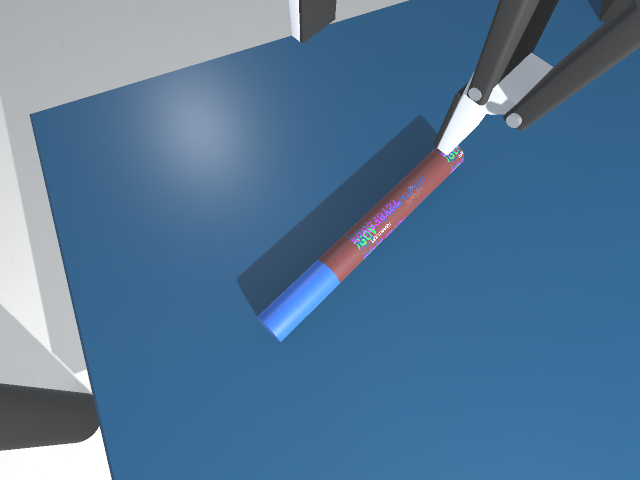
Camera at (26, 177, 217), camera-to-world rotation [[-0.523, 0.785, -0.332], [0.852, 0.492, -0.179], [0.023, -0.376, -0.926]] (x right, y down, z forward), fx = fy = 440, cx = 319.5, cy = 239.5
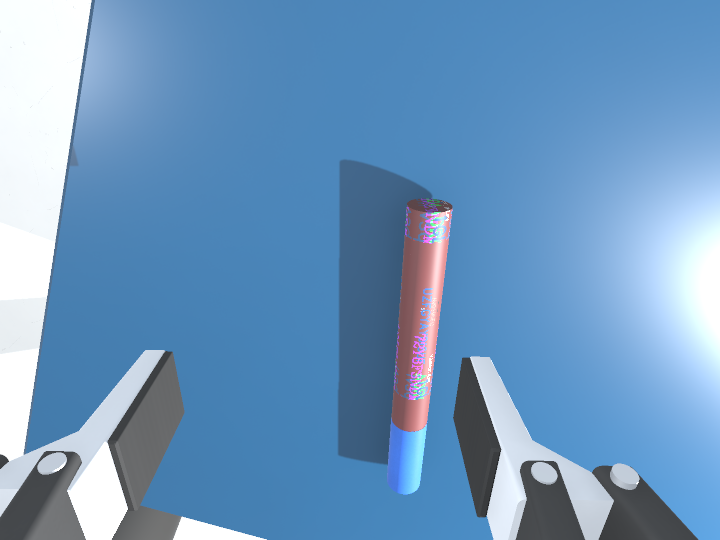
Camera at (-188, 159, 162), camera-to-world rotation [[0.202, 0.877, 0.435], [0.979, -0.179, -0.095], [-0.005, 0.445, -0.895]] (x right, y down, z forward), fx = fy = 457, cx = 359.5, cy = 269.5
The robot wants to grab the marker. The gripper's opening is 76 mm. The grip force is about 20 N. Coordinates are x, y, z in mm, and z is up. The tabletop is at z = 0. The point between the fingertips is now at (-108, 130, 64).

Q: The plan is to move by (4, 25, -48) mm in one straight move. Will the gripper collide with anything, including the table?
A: No

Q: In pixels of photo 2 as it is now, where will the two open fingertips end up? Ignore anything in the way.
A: (293, 293) and (501, 298)

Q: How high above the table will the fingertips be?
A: 17 mm

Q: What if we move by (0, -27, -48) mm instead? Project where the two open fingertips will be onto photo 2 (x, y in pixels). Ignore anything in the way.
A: (159, 307) and (362, 311)

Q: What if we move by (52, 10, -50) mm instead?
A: (290, 395) and (472, 399)

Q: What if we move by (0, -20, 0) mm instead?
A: (112, 393) and (386, 399)

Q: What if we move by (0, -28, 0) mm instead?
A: (86, 397) and (358, 403)

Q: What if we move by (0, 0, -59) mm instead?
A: (234, 281) and (429, 285)

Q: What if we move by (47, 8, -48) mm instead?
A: (282, 390) and (467, 393)

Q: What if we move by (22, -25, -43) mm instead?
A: (180, 360) and (378, 365)
